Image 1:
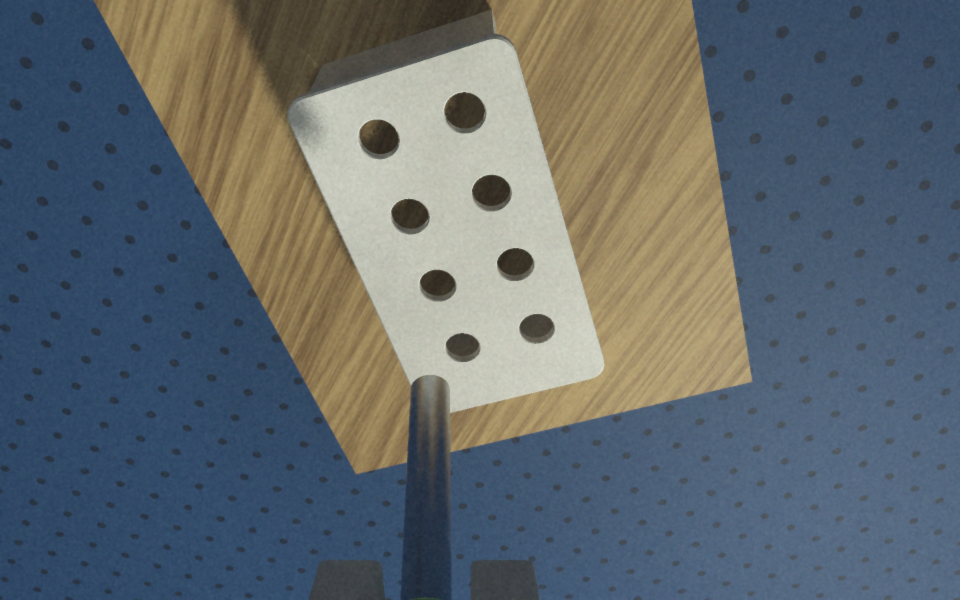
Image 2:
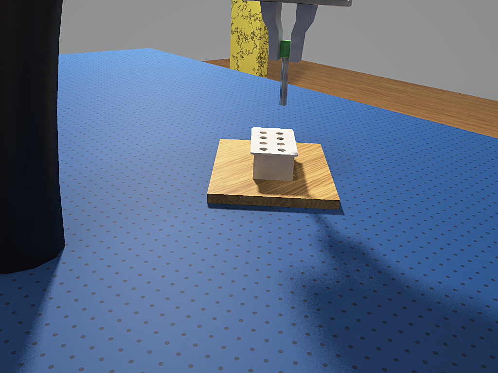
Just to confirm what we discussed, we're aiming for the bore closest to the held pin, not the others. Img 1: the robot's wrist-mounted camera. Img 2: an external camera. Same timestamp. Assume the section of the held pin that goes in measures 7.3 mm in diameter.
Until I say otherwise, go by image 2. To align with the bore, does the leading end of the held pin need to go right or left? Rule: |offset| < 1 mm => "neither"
neither

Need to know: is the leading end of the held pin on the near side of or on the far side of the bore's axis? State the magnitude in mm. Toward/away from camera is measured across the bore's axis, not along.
0.0 mm

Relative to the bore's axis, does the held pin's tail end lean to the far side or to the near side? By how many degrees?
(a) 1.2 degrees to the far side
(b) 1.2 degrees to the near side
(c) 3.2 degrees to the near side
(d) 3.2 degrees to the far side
d

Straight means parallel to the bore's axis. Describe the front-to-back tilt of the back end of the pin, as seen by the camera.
Leaning away from the camera

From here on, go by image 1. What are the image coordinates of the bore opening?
(437, 285)

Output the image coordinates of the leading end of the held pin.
(430, 389)

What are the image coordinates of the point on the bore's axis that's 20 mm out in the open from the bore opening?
(433, 338)

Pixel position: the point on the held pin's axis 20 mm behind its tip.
(428, 471)

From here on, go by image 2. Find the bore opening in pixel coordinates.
(280, 138)

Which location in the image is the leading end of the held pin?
(282, 104)

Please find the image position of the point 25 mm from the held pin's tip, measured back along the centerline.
(284, 80)

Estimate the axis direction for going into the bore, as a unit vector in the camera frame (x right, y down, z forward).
[-0.05, 0.91, 0.40]

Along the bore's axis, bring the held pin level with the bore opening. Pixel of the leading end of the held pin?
(280, 138)

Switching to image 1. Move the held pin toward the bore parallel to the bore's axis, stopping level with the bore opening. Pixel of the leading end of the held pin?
(437, 285)

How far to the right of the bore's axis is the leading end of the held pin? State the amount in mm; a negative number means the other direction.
0.0
